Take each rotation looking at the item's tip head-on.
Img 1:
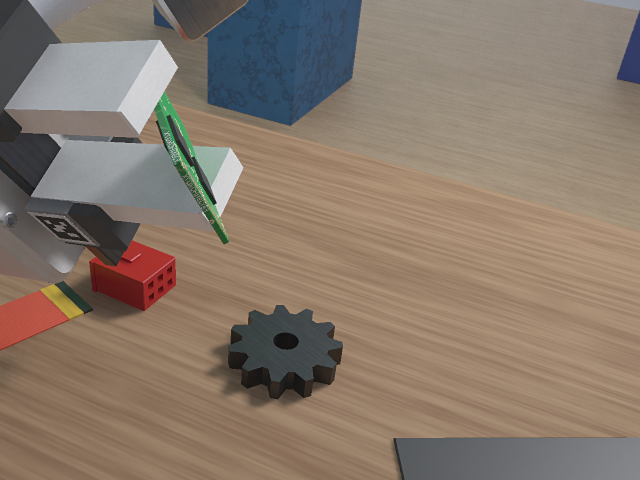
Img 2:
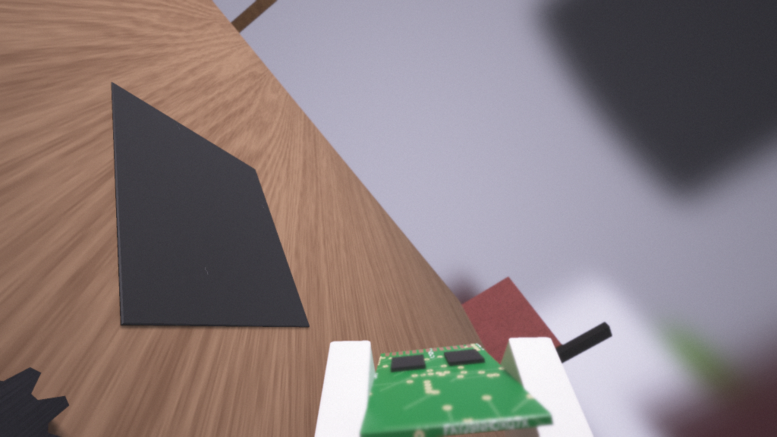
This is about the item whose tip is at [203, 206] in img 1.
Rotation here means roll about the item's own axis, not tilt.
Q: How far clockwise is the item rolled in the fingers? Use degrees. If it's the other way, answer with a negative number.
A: 5
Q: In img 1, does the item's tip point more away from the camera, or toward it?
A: toward
